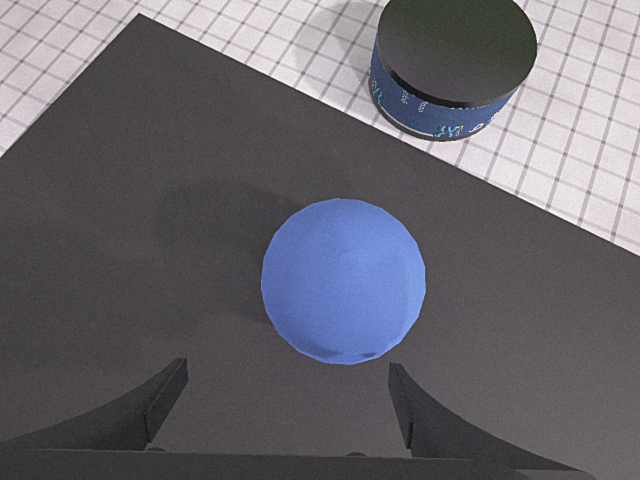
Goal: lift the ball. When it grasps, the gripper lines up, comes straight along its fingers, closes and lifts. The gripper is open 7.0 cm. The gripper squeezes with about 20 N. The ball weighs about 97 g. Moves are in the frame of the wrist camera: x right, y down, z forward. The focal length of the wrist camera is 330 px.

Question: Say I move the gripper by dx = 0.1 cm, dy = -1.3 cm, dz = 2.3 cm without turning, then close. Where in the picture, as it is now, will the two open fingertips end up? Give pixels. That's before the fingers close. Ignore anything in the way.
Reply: [212, 315] and [379, 319]

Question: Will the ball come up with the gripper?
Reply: No.

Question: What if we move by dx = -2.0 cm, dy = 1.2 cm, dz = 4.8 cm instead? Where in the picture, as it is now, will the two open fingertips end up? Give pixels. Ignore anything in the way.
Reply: [186, 356] and [328, 359]

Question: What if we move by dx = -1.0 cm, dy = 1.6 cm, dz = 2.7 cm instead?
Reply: [190, 380] and [352, 384]

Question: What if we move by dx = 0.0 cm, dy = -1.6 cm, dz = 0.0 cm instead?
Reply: [187, 323] and [388, 327]

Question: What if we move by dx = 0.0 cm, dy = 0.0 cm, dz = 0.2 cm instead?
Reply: [190, 366] and [387, 371]
